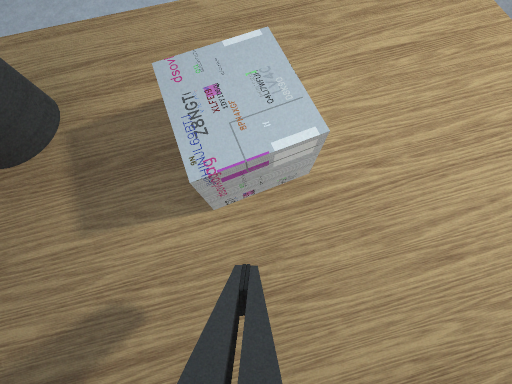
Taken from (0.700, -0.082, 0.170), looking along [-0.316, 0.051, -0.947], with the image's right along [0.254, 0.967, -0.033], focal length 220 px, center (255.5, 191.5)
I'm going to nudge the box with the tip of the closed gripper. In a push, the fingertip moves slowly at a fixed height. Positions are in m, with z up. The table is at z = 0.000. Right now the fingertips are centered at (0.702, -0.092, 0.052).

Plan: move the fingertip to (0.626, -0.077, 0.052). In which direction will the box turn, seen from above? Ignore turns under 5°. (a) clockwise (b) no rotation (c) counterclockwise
b

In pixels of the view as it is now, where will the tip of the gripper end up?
(239, 141)

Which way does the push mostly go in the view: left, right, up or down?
up

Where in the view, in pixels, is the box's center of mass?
(239, 124)

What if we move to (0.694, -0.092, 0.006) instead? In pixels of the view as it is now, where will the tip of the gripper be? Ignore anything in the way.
(248, 260)

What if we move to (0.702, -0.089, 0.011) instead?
(254, 272)
